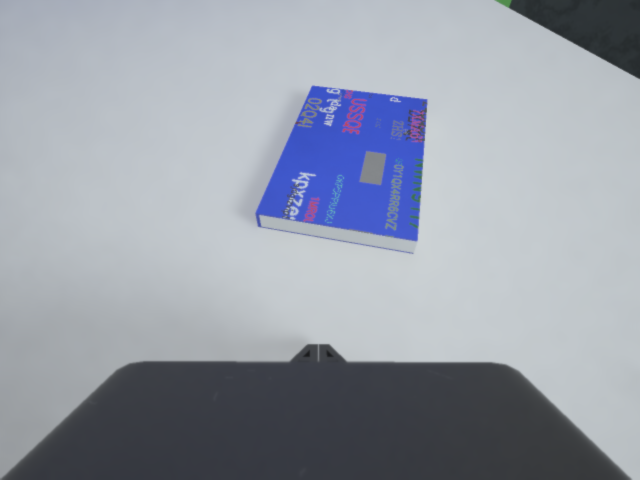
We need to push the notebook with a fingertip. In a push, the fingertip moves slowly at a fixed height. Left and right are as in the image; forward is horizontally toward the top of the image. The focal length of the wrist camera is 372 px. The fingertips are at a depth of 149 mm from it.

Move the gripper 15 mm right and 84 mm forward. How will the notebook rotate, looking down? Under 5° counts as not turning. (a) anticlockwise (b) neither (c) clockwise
b

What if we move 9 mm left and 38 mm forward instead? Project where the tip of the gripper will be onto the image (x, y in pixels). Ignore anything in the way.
[299, 271]

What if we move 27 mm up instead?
[318, 320]

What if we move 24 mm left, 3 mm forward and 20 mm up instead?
[252, 321]

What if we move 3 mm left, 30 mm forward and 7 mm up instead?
[310, 276]
